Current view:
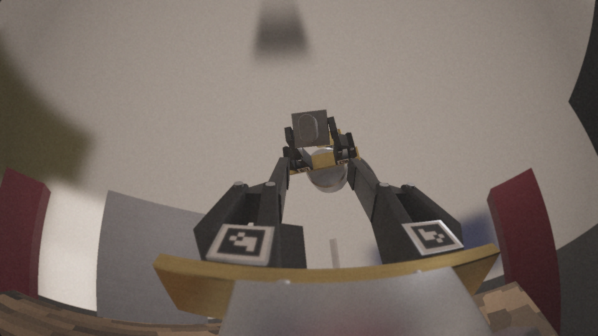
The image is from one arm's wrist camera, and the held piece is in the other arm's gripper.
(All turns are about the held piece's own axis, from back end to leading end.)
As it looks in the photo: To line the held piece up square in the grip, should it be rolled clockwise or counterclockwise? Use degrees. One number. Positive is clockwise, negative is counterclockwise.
-7
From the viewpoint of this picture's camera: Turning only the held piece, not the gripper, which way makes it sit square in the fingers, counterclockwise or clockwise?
Counterclockwise
